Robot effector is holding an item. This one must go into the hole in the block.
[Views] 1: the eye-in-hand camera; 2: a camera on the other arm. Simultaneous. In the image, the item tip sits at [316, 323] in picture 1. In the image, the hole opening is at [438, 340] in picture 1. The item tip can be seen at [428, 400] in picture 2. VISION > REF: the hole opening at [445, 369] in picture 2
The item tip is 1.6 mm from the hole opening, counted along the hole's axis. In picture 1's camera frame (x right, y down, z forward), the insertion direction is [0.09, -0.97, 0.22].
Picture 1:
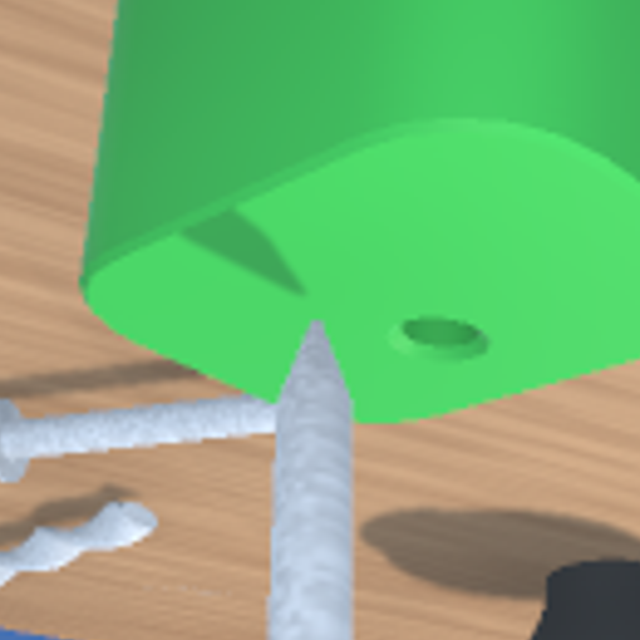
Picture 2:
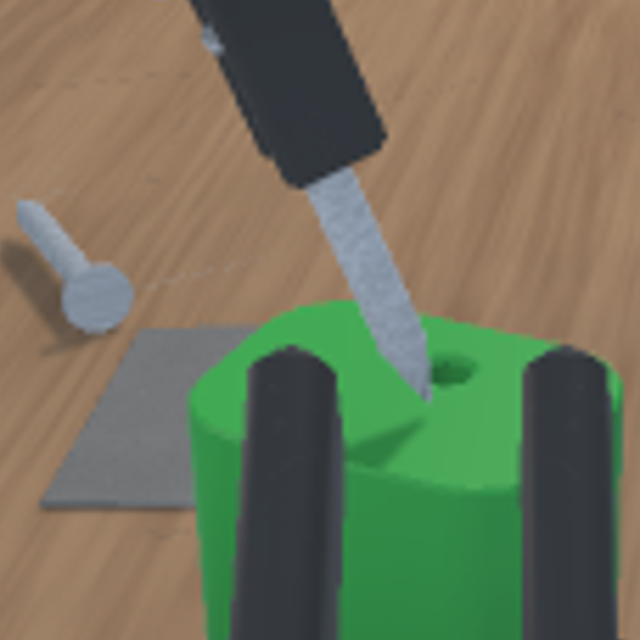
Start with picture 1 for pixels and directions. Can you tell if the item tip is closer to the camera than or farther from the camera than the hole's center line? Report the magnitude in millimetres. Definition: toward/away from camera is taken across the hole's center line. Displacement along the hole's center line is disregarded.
closer, 4 mm

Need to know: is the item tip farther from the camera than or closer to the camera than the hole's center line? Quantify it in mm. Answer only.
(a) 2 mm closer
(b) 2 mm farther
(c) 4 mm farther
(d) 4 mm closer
d

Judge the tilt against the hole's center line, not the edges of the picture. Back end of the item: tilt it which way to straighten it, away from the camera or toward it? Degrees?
Away from the camera, 19.3°

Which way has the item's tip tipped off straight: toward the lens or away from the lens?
Away from the lens, by 19.3°.

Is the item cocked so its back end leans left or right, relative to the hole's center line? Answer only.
right

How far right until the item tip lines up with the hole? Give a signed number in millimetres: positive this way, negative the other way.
+9

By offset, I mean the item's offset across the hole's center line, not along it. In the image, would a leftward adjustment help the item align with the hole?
No
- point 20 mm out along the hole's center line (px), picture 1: [415, 610]
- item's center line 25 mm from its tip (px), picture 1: [310, 626]
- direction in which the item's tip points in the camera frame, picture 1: [0.00, -0.85, 0.52]
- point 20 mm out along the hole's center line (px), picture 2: [442, 204]
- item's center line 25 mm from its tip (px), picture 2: [339, 203]
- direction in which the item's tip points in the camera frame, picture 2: [0.34, 0.80, 0.50]
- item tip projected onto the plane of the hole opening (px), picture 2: [429, 413]
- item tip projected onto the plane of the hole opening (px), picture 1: [318, 301]
